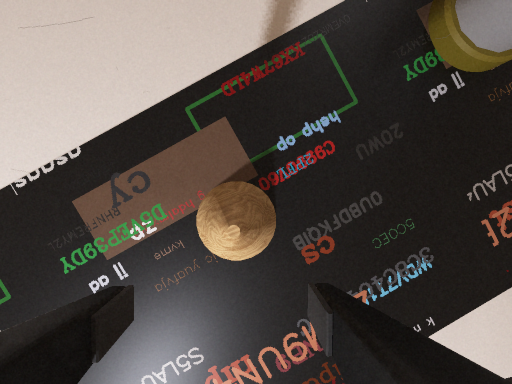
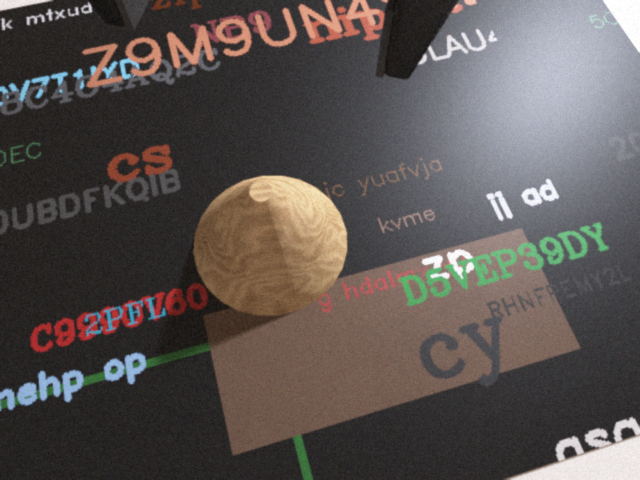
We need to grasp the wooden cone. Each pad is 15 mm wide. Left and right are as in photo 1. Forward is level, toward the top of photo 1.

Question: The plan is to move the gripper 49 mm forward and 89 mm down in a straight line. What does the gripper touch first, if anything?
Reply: Nothing
